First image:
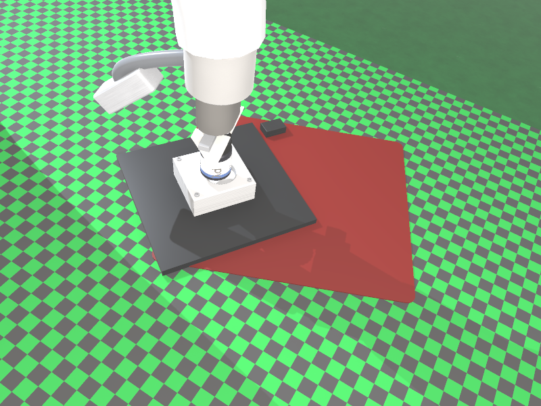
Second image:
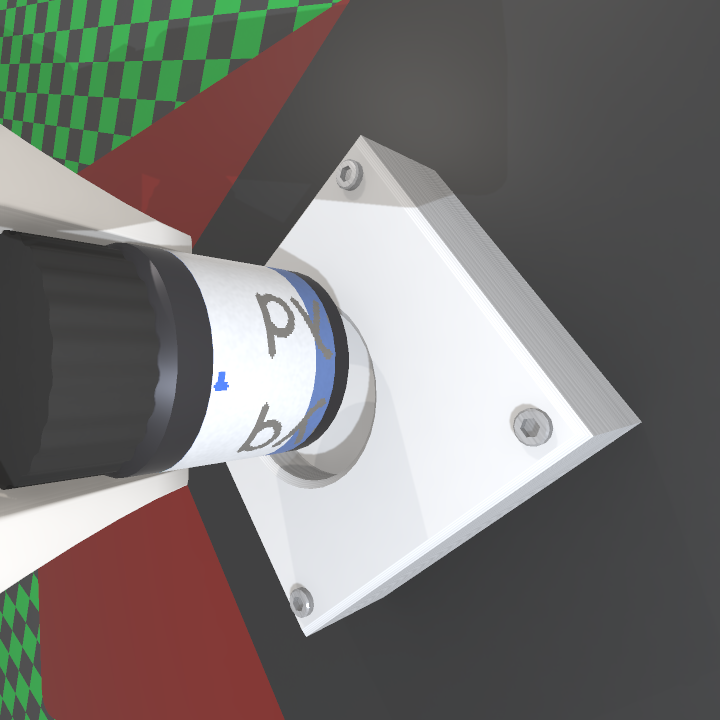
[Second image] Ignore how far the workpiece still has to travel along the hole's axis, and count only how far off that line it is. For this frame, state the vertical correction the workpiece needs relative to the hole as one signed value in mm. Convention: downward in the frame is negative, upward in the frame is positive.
-5.9 mm
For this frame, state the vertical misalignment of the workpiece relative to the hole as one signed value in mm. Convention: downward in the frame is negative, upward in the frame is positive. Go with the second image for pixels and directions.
+5.9 mm
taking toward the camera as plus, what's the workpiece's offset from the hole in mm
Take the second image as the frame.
+3.4 mm
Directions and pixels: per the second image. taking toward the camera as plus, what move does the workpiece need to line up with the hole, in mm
-3.4 mm
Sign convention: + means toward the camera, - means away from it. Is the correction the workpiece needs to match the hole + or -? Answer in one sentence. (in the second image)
The correction is -.
